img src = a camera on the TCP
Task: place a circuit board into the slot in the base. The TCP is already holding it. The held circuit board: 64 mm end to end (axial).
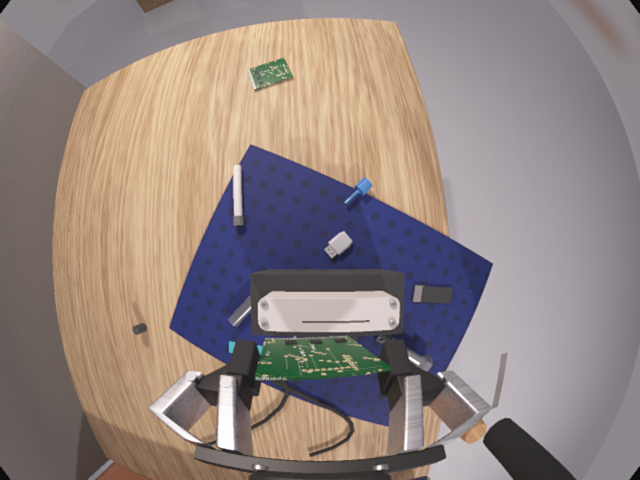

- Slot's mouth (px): [336, 322]
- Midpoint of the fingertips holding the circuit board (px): [319, 356]
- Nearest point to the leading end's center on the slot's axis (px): [340, 337]
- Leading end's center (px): [307, 338]
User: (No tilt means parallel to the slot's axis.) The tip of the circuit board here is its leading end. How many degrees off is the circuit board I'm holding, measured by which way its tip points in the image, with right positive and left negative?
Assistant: -9°
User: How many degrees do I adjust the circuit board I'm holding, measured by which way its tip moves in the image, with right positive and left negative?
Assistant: 9°
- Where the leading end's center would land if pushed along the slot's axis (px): [309, 323]
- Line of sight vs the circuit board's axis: 15 deg
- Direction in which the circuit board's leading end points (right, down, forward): [-0.16, 0.17, 0.97]
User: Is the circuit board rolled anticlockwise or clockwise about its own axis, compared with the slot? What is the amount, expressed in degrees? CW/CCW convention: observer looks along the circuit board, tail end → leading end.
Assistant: 0 deg
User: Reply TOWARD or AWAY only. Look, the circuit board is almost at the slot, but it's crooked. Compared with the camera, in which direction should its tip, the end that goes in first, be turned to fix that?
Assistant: TOWARD
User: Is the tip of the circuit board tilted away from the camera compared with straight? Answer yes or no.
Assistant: yes
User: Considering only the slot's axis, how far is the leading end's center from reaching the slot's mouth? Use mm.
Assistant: Hard to tell from this far: about 26 to 46 mm. A closer look would settle it.
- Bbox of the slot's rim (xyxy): [302, 320, 369, 323]
